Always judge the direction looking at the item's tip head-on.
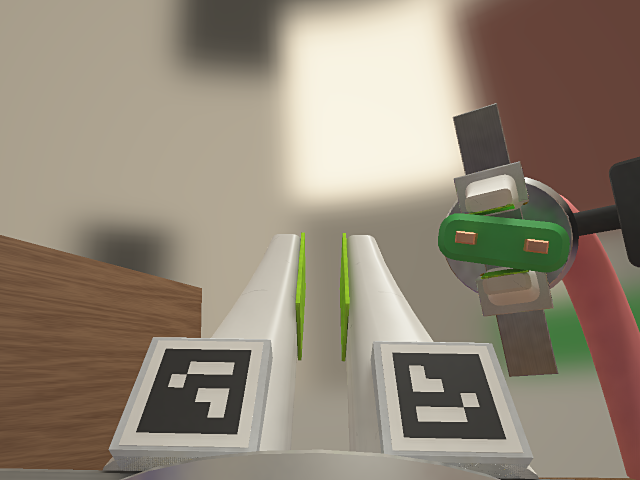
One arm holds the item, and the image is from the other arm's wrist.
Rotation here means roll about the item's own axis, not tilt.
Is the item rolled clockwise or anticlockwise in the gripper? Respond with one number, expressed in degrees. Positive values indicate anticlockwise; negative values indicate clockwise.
-19
